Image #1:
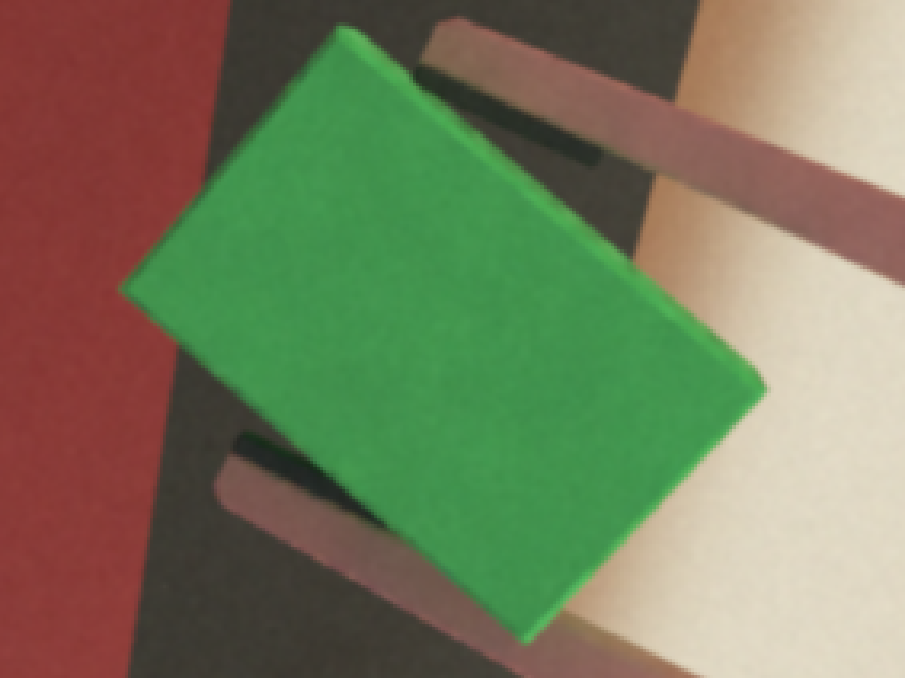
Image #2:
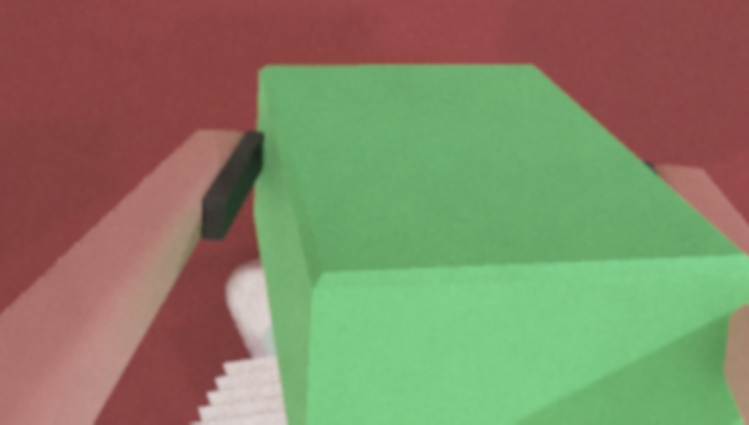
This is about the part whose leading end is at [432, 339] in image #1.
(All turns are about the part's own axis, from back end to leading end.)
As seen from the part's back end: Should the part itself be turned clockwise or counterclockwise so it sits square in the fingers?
clockwise
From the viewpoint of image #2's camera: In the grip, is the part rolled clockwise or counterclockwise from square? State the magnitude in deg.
counterclockwise, 15°
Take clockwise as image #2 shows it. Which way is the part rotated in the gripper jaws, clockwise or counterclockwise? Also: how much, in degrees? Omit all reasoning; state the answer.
counterclockwise, 15°
